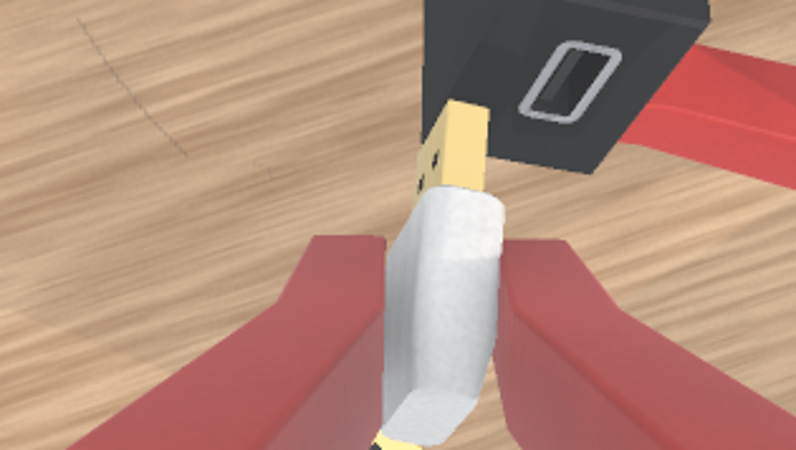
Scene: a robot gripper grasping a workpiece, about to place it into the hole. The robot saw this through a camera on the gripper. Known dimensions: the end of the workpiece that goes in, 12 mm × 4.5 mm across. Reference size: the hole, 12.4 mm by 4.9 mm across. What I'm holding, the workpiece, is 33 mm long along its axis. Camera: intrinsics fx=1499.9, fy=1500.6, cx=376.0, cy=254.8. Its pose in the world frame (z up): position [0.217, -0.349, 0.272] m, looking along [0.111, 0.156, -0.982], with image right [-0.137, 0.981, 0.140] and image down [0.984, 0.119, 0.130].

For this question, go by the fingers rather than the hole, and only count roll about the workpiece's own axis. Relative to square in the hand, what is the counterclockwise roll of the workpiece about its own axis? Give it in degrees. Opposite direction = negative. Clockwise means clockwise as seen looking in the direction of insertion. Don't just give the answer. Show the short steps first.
Across its tip, its midline runs from (432, 127) to (472, 136)
Square in the fingers, that would run from (431, 129) to (473, 133)
So it's rolled about 14° clockwise
Final answer: -14

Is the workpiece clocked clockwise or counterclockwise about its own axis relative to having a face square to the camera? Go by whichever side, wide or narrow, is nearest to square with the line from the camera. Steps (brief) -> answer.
Across its tip, its midline runs from (432, 127) to (472, 136)
Square to the camera, that would run from (431, 129) to (473, 133)
So it's rolled about 15° clockwise
Final answer: clockwise

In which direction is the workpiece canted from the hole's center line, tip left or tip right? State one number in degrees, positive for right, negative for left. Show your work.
Tip at (452, 131)
30 mm back along its center line: (430, 388)
If it were straight, that would be at (450, 389)
The difference has a component of 20.4 px left
At about 10.22 px/mm, that's 20.4 / 10.22 = 2.0 mm
Its back end leans asin(2.0 / 30) = 4° that way, so its tip points right
Final answer: 4

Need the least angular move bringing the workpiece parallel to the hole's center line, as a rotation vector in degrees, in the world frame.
[-2, -1, 3]

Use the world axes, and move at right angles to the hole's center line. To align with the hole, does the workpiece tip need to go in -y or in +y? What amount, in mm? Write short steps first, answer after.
Move right ≈ 12.7 mm, along [-0.16, 0.96, 0.23]
Move away from the camera ≈ 1.4 mm, along [0.55, 0.28, -0.78]
y: 12.7 × 0.96 + 1.4 × 0.28 = 12.6 mm
Final answer: +y, 12.6 mm

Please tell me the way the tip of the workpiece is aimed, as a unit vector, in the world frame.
[-0.82, 0.06, -0.56]

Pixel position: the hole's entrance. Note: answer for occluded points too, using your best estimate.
(569, 83)

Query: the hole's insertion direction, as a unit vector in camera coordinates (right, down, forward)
[0.03, -0.88, 0.48]

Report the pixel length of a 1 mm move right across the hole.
9.2

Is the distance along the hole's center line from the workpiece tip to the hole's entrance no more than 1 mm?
no

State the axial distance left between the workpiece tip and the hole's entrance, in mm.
6.9 mm

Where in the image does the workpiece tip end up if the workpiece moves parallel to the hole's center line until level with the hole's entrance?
(452, 78)

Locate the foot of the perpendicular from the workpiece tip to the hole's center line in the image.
(570, 136)
